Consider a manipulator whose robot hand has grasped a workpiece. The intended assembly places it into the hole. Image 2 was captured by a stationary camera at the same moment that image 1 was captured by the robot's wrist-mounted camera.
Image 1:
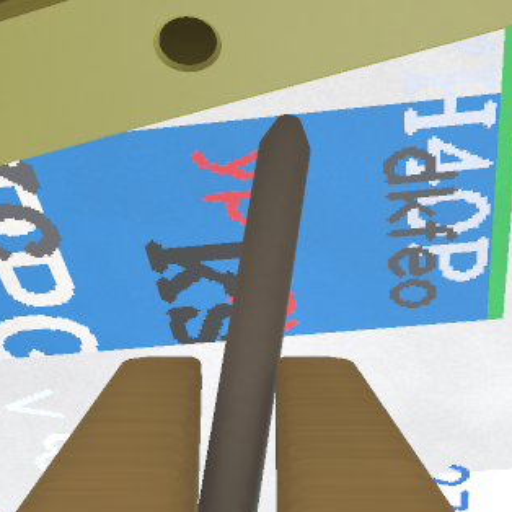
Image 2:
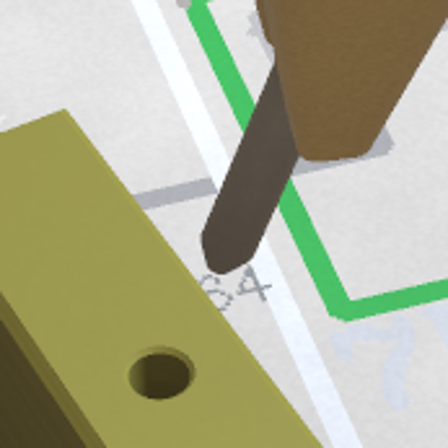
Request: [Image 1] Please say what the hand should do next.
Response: Tilt the workpiece's back end 8° to the right and 15° toward the viewer, pivoting on its tip. Shift the workpiece 9 mm to the left and 6 mm toward the viewer. Then slide it straight in.
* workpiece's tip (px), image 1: (289, 121)
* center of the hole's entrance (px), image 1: (187, 44)
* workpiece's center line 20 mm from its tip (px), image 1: (257, 320)
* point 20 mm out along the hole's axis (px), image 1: (178, 209)
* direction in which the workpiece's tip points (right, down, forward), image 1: [0.14, -0.93, 0.34]
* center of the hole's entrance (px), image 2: (159, 372)
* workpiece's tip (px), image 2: (219, 263)
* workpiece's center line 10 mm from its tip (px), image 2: (251, 189)
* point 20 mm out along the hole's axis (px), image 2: (152, 198)
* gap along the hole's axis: 2 mm
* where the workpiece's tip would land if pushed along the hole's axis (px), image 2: (219, 284)
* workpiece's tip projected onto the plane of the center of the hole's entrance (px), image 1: (288, 103)

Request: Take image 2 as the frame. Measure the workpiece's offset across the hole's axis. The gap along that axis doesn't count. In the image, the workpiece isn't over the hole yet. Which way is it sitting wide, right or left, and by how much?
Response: Right, 5 mm
